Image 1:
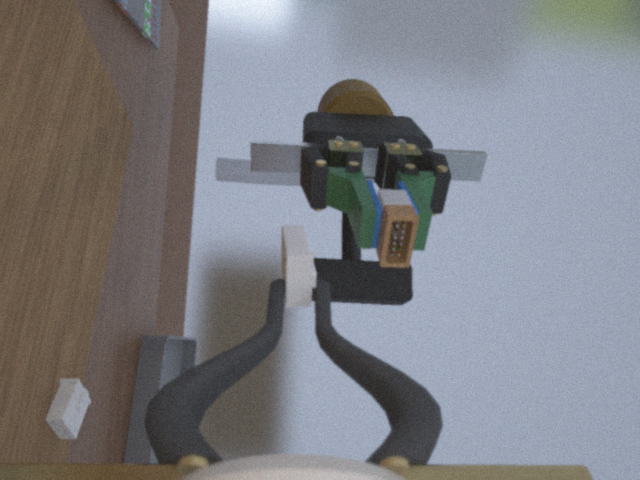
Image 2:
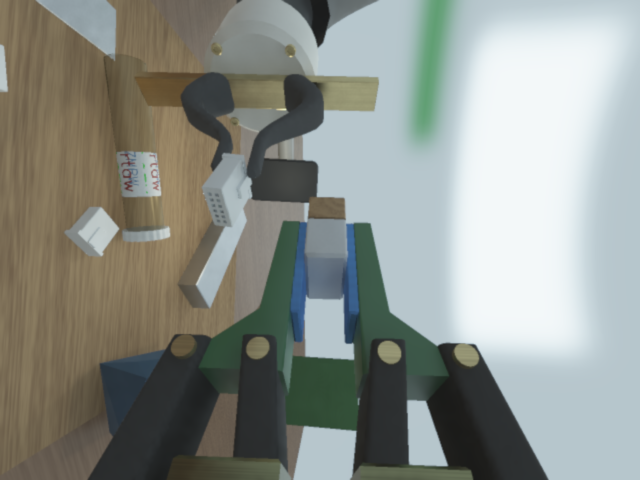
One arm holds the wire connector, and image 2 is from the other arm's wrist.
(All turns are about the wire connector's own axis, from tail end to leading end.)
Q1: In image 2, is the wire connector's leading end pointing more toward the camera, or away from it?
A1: Toward
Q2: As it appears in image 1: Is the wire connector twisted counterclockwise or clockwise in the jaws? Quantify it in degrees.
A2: 0°
